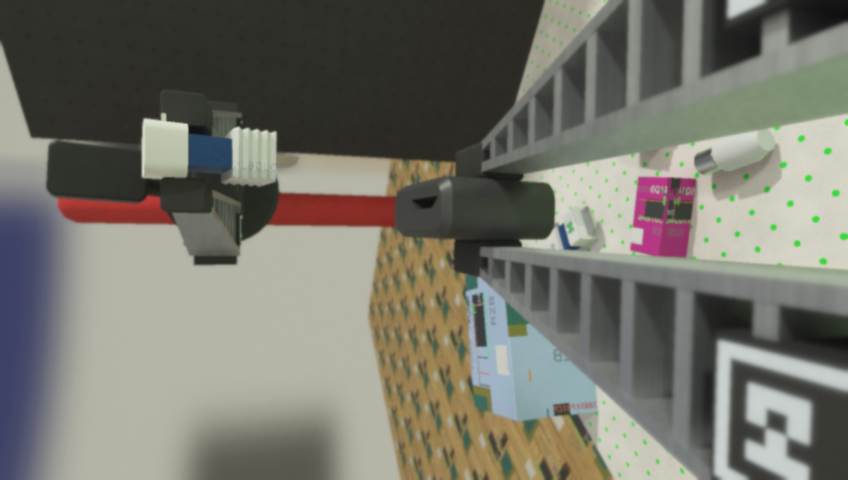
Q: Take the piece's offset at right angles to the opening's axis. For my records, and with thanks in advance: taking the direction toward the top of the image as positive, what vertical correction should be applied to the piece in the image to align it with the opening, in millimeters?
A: -10.4 mm
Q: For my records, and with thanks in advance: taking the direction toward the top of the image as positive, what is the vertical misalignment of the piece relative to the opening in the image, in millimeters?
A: +10.4 mm
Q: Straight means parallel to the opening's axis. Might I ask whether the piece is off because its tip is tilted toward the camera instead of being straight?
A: No
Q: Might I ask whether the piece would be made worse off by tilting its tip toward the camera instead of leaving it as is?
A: No
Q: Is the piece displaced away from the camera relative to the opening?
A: Yes
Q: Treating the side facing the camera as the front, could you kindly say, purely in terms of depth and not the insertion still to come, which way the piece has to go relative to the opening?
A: Toward the front
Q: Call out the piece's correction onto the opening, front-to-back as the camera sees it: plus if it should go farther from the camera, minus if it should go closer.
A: -57.4 mm
